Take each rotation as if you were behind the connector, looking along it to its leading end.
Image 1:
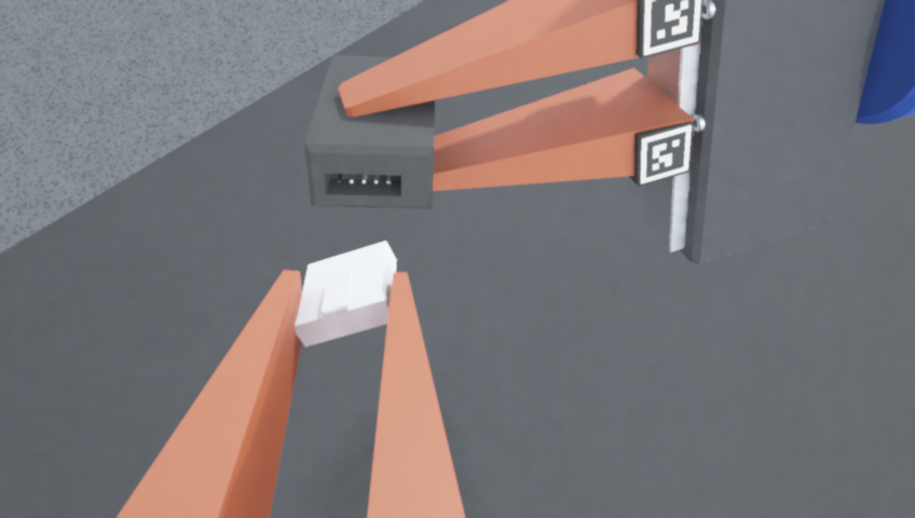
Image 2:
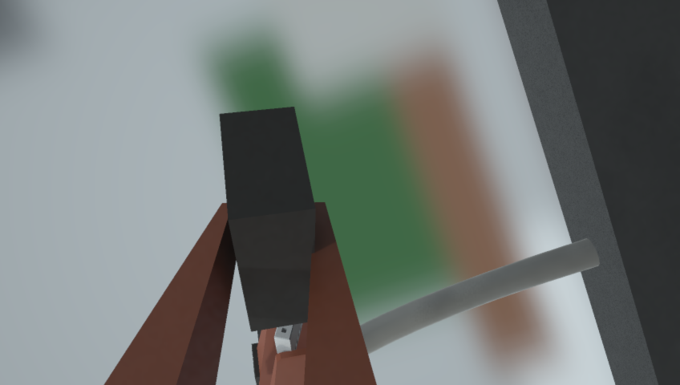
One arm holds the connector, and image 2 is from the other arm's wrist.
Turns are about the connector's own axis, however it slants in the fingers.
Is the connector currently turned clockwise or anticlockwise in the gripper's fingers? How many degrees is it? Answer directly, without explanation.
anticlockwise, 22°
